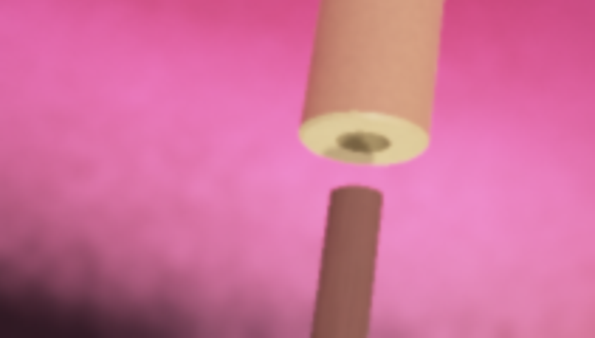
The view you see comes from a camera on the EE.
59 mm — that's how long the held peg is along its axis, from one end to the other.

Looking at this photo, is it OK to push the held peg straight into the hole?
Yes. It's lined up and straight, so guide it straight in.
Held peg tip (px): [356, 194]
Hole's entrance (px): [363, 142]
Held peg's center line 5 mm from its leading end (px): [349, 253]
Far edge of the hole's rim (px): [362, 152]
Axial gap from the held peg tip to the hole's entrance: 4.7 mm
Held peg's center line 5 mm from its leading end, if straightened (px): [349, 253]
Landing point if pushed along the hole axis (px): [363, 142]
